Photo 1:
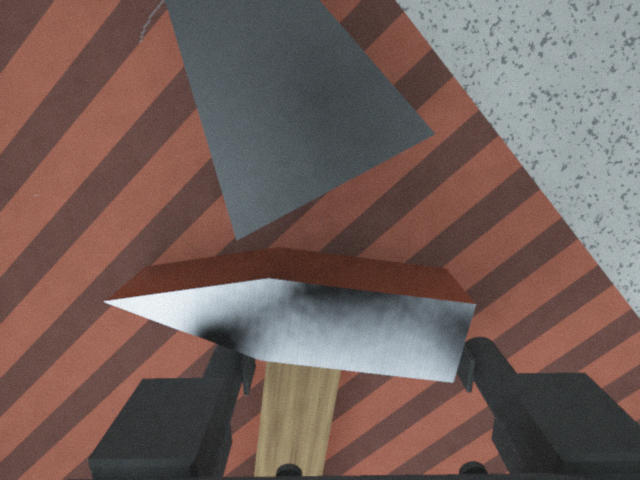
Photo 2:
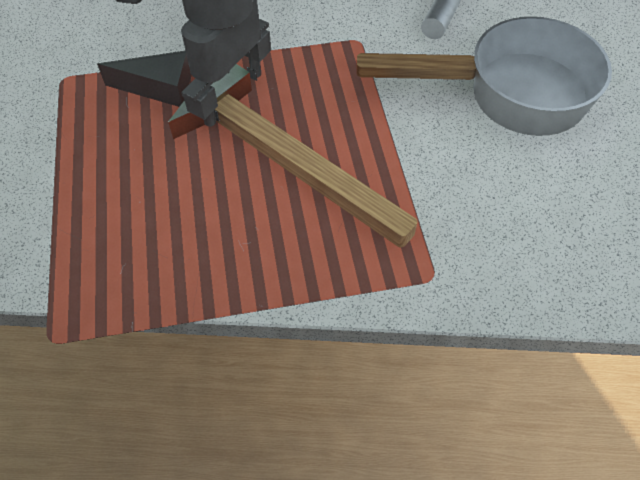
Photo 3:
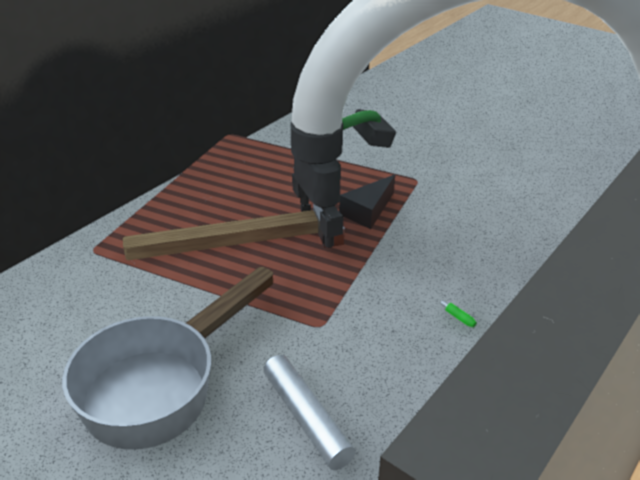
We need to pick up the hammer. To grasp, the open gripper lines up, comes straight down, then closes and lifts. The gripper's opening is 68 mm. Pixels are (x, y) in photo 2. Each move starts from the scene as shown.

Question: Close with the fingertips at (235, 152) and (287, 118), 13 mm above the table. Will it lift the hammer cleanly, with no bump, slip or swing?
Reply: No

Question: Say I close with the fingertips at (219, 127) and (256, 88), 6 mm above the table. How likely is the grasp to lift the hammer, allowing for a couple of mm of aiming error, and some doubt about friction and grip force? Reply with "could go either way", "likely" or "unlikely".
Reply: could go either way

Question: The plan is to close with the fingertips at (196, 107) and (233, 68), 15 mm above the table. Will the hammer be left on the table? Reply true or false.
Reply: true

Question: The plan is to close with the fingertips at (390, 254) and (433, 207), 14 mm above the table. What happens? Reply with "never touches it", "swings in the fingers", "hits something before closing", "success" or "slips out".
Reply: swings in the fingers

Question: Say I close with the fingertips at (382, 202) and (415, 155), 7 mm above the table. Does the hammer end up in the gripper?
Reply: No

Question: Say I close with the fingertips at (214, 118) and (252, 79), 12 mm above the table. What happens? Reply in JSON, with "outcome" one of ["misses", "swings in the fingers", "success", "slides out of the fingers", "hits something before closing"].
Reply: {"outcome": "success"}

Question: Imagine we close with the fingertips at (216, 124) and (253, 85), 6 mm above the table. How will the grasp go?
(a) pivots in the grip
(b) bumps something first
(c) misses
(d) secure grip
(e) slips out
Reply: d

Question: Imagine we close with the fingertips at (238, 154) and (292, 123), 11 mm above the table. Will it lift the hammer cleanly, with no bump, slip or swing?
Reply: No.

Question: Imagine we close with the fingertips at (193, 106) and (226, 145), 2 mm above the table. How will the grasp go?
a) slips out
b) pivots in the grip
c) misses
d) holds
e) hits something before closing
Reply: e
